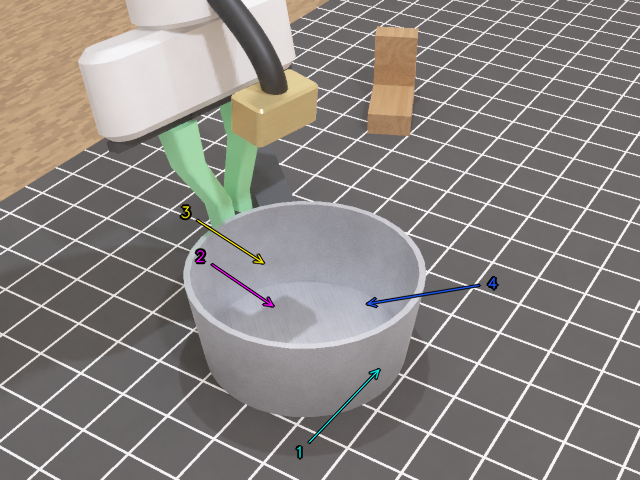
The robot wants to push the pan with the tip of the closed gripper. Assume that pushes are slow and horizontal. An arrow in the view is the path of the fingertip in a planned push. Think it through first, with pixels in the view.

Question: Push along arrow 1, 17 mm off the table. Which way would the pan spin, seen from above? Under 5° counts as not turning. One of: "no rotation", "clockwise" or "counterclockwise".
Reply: Center of mass: [302, 306]
Path: [309, 442] to [378, 369]
Looking along the push, its line passes 61 mm right of the center of mass.
Pushing on the right turns it counterclockwise.
Answer: counterclockwise
